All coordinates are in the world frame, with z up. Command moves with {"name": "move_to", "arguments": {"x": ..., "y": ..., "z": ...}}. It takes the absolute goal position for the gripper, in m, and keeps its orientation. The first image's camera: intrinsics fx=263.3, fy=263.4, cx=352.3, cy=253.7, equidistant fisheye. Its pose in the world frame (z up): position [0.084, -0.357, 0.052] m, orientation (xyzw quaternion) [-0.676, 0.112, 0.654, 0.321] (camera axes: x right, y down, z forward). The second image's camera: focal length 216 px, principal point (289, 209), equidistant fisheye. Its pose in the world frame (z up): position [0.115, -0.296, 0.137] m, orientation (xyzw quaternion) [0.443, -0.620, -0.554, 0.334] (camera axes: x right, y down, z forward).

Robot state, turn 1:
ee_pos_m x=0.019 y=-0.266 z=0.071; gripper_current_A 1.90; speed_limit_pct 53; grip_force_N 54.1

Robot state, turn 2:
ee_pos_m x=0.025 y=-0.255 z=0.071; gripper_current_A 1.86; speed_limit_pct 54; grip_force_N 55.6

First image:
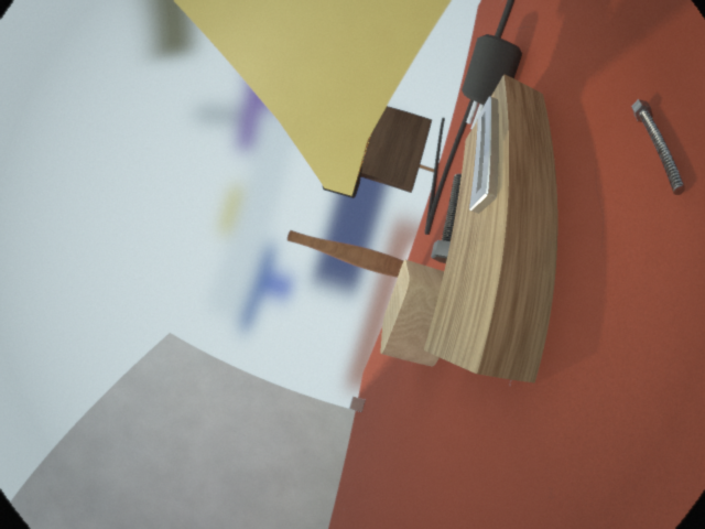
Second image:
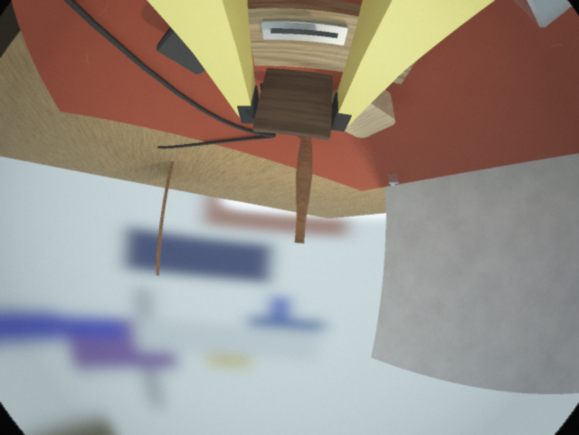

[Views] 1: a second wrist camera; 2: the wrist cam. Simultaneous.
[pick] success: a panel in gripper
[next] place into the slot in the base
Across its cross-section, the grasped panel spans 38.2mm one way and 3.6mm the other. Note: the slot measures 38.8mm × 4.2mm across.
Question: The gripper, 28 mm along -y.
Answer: {"name": "move_to", "arguments": {"x": 0.025, "y": -0.283, "z": 0.071}}
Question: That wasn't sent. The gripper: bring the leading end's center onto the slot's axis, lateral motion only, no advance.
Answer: {"name": "move_to", "arguments": {"x": 0.040, "y": -0.262, "z": 0.071}}
